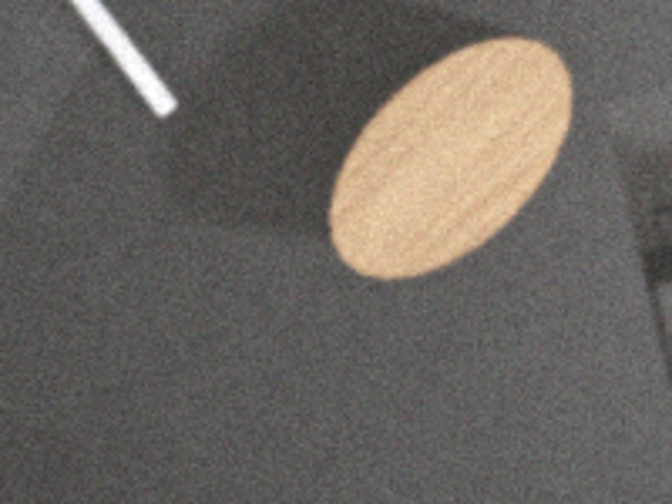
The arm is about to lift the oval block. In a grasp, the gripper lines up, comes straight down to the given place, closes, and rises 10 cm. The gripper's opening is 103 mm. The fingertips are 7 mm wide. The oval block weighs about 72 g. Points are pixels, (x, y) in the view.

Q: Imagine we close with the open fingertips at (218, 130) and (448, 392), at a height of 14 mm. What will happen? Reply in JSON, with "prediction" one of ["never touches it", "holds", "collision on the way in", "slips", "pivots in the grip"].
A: {"prediction": "never touches it"}
